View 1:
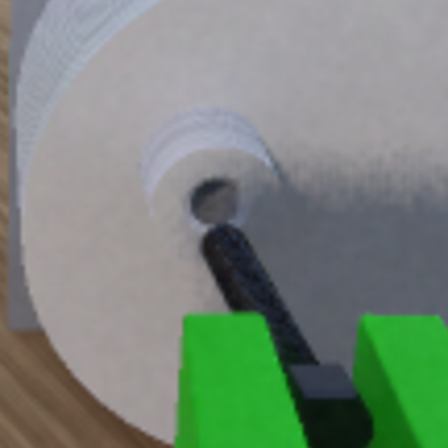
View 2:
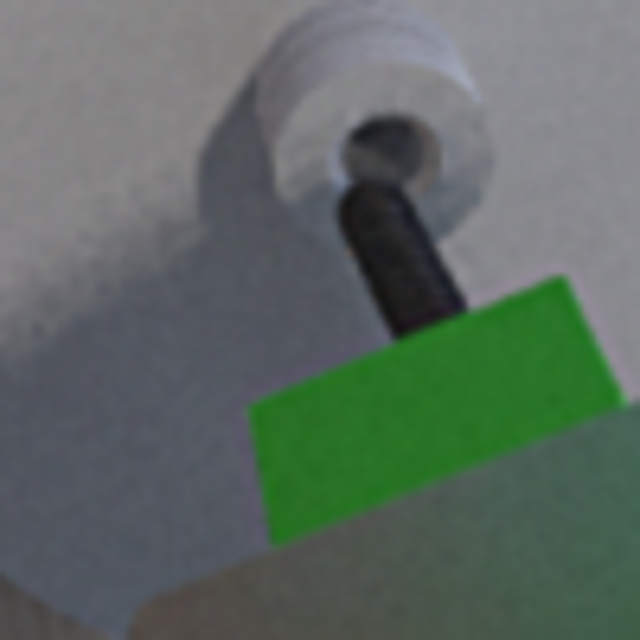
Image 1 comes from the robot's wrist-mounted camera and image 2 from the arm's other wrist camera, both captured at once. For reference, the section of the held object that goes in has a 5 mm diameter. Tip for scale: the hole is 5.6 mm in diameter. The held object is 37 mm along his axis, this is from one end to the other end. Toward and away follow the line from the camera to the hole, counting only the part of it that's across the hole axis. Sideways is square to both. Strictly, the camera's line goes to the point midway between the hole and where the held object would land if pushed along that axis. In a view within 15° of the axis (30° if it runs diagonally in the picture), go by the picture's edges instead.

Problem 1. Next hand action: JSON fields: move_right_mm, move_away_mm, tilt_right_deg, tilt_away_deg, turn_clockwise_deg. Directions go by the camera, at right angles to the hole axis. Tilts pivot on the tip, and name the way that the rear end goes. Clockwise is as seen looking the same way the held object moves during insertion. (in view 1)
{"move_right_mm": 0.7, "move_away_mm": -1.7, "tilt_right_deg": -5, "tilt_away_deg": 2, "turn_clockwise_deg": 0}
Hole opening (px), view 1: (216, 207)
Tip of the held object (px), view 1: (222, 244)
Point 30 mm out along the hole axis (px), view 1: (267, 361)
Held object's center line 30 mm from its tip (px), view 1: (302, 389)
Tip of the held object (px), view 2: (370, 207)
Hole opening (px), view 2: (385, 161)
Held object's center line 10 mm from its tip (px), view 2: (413, 289)
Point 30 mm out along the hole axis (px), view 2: (479, 412)
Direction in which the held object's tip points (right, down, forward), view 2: [-0.10, -0.40, 0.91]
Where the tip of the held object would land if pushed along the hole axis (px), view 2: (358, 172)
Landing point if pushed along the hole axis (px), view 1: (215, 222)
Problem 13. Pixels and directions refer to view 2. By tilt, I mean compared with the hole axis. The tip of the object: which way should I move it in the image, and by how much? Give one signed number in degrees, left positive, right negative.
-4°
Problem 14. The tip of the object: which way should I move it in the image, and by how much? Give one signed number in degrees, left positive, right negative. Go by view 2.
-4°
